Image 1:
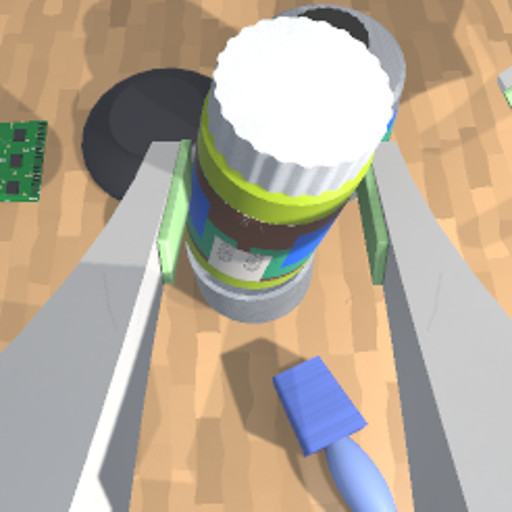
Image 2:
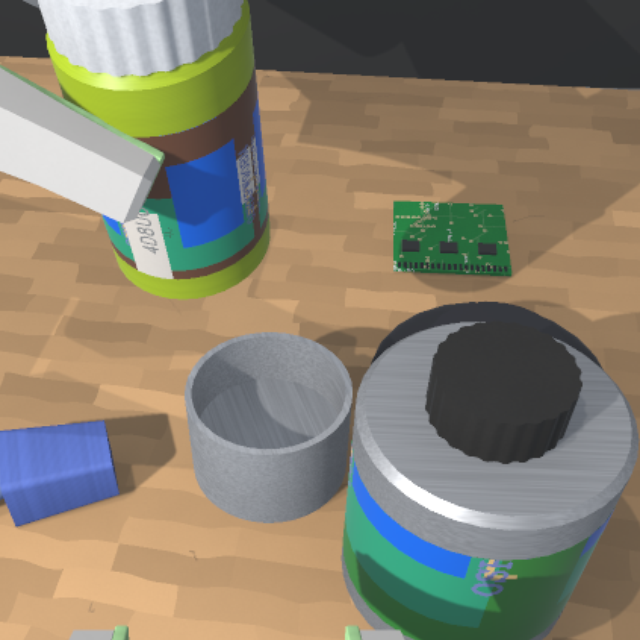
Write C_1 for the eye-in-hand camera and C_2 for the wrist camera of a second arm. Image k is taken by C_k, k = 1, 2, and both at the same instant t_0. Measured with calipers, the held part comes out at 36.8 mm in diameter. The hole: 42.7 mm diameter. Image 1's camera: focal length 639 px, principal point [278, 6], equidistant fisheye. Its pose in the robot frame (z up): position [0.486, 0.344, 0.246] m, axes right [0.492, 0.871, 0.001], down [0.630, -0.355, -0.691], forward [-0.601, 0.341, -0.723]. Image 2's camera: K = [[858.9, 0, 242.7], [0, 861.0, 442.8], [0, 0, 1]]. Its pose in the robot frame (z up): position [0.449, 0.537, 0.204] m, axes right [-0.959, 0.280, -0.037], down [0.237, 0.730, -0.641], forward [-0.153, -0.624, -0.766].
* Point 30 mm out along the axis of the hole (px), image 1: [247, 203]
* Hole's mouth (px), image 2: [268, 389]
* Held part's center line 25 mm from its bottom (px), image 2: [176, 160]
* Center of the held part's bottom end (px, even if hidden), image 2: [193, 243]

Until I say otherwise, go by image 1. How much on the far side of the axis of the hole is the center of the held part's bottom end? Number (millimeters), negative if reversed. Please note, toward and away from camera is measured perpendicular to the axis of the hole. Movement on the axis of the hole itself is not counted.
-17.1

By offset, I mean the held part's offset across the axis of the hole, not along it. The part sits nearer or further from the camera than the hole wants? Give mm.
Nearer, 17.1 mm.
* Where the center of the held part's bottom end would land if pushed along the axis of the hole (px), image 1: [254, 284]
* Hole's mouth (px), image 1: [251, 239]
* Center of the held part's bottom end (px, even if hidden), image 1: [249, 229]
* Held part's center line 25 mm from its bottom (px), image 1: [264, 191]
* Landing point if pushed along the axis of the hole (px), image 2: [207, 385]
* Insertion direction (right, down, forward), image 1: [0.00, 0.69, 0.72]

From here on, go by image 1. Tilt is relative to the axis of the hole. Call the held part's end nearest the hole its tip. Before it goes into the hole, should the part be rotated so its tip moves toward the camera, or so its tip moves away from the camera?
It should be rotated so its tip moves toward the camera.

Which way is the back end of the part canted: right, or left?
It's canted right.
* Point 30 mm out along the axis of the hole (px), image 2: [266, 306]
